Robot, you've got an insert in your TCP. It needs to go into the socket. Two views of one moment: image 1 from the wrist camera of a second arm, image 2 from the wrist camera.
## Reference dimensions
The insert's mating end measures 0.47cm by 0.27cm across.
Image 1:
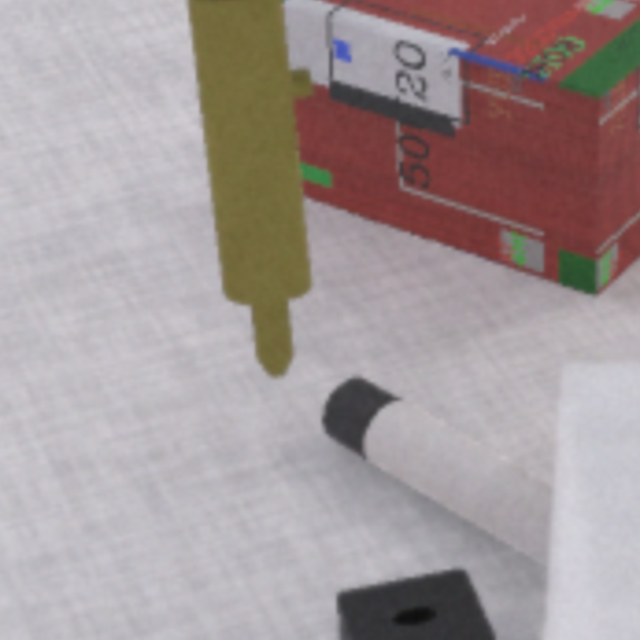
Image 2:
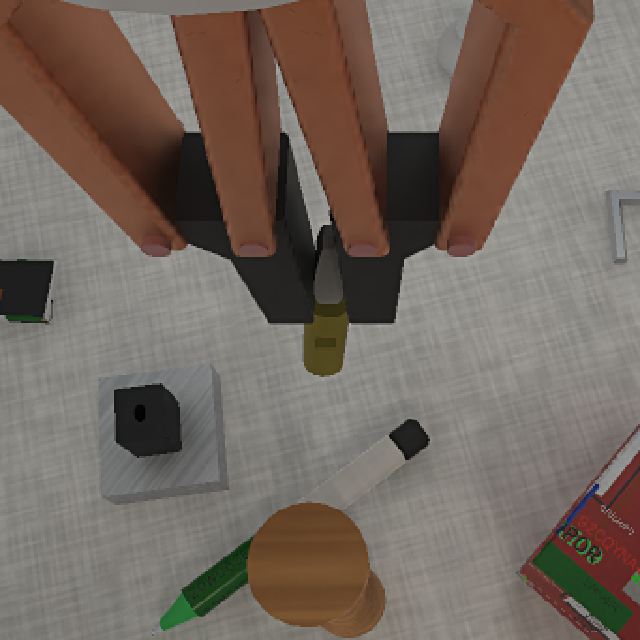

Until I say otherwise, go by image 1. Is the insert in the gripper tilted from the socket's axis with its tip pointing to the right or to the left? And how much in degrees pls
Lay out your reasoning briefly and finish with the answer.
Tip at (277, 375)
30 mm back along its center line: (251, 151)
If it were straight, that would be at (259, 164)
The difference has a component of 7.2 px to the left
At about 8.68 px/mm, that's 7.2 / 8.68 = 0.8 mm
Its back end leans asin(0.8 / 30) = 2° that way, so its tip points to the right
Answer: 2° right
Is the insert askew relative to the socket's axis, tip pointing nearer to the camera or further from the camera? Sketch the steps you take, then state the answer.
Tip at (277, 375)
30 mm back along its center line: (251, 151)
If it were straight, that would be at (259, 164)
The difference has a component of 15.7 px further from the camera
At about 4.46 px/mm, that's 15.7 / 4.46 = 3.5 mm
Its back end leans asin(3.5 / 30) = 7° that way, so its tip points nearer to the camera
Answer: Nearer
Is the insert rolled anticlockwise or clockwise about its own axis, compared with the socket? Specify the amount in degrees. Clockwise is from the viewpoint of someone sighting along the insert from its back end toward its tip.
8° clockwise
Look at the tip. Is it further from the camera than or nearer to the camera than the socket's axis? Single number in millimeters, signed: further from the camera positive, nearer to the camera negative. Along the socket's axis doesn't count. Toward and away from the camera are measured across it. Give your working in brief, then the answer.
Image 1: tip at (277, 375), socket at (414, 615)
Image 2: tip at (322, 372), socket at (140, 413)
Let g be the gap along the axis, d the offset away from image 1's camera, and s the offset to the right in image 1
s ≈ -13.8 mm
In image 1 it looks 30.2 mm out along the axis: 0.75 g + 0.66 d + 0.02 s = 30.2
In image 2 it looks -26.3 mm out along the axis: 0.39 g - 0.74 d - 0.55 s = -26.3
Solving: g = 0.2 mm, d = 45.9 mm
Answer: +45.9
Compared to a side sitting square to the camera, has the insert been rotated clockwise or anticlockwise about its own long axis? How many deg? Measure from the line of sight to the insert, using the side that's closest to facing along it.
Hard to tell from this view: somewhere between 5° clockwise and 26° anticlockwise. I'd look again from closer, or from another side.
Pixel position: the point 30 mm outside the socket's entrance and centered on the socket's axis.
(404, 393)
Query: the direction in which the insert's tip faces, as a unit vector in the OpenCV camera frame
[0.08, 0.85, 0.53]
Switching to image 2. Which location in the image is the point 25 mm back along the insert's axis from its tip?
(325, 337)
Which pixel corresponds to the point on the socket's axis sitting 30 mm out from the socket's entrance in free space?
(101, 378)
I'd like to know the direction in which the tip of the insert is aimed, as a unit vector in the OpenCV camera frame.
[-0.12, 0.34, 0.93]
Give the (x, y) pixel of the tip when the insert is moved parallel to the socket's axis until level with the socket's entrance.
(322, 372)
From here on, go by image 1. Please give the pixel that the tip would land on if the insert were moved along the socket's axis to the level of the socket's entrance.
(277, 377)
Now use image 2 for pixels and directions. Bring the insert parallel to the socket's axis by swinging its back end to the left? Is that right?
Yes
